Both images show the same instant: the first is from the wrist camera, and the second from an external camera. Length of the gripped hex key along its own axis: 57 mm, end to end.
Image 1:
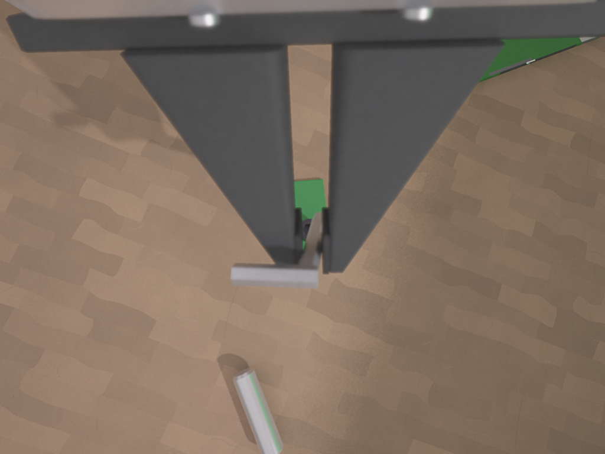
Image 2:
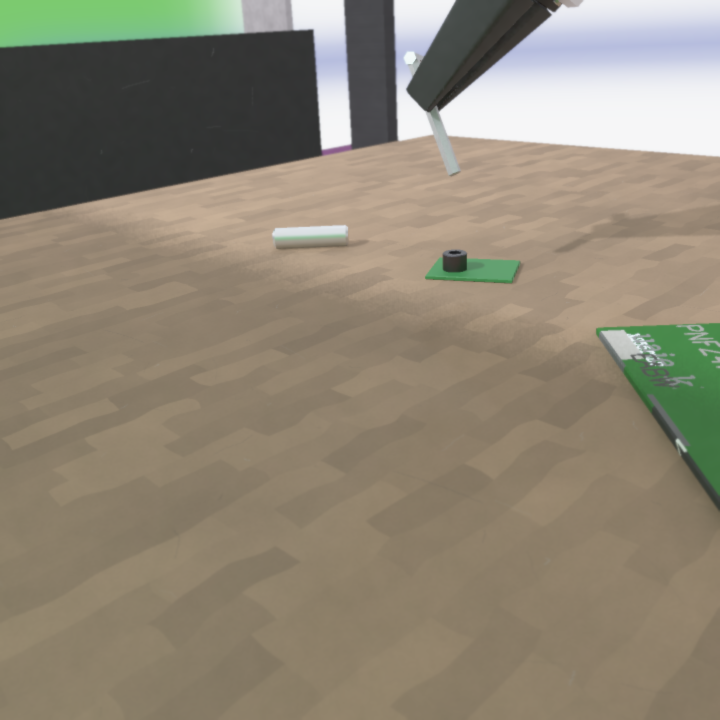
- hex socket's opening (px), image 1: [309, 229]
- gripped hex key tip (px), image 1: [319, 218]
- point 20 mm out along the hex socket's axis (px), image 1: [314, 223]
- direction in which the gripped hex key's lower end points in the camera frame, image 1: [0.11, -0.30, 0.95]
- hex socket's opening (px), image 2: [454, 252]
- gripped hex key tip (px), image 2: [455, 174]
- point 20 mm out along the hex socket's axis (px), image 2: [454, 209]
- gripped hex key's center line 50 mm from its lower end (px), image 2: [415, 67]
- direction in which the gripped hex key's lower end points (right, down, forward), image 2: [0.35, 0.94, 0.03]
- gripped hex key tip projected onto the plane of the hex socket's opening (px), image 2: [455, 252]
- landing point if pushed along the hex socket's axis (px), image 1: [309, 229]
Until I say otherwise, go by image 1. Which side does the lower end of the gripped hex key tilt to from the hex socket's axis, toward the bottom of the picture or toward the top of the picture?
up
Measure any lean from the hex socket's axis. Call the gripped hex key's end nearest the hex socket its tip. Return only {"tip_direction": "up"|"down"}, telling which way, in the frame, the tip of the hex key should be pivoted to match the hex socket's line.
{"tip_direction": "down"}
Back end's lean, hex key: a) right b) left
b
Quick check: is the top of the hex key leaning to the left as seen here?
Yes.
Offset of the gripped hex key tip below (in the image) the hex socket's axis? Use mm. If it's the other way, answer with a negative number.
-0.1
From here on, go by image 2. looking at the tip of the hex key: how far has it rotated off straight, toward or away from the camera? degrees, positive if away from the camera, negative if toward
-20°
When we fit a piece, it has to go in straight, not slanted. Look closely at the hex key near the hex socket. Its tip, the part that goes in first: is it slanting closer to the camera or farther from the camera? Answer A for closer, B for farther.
A
